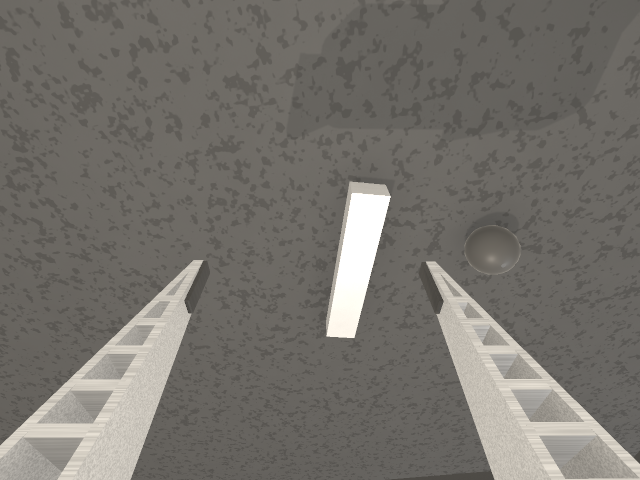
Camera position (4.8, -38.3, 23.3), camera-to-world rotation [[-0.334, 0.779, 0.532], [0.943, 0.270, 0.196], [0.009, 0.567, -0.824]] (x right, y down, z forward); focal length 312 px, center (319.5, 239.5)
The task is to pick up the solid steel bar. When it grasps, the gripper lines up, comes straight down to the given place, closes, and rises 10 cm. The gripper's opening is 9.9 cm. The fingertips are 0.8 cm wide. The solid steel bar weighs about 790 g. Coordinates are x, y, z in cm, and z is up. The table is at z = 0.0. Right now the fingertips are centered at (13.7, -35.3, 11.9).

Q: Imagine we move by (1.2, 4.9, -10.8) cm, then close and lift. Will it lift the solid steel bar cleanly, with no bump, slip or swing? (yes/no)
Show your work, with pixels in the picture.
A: Open fingertips: (307, 207) and (429, 208)
Their height above the table: 1.1 cm
Way in: clear.
The fingers overlap it by 0.9 cm from their tips.
Width at the pads: 2.9 cm
Once gripped, the pads press on it about 5° from head-on.
Weight: about 790 g
Center of mass: (352, 270), 6.7 cm horizontally from the middle of where it's gripped
That's more twist than the pads can resist.
Answer: no
